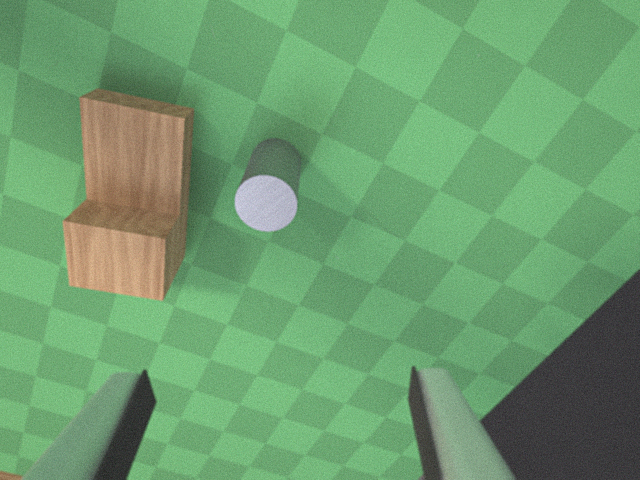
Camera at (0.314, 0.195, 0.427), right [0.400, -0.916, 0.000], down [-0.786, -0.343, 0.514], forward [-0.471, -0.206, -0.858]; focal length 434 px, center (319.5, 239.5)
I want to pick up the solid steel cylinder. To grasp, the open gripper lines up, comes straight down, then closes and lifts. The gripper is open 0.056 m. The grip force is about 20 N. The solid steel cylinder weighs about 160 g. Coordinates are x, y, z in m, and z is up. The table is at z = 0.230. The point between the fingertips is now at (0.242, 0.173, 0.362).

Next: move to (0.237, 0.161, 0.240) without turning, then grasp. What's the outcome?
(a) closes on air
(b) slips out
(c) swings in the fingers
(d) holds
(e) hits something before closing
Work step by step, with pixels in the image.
Open fingertips: (260, 189) and (379, 187)
Their height above the table: 0.010 m
Way in: a finger hits the solid steel cylinder at (248, 214).
Answer: e

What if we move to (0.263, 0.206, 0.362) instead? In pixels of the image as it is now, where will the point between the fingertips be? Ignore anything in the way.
(149, 259)

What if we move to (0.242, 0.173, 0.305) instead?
(293, 246)

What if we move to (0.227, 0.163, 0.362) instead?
(295, 434)

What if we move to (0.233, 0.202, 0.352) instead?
(151, 339)
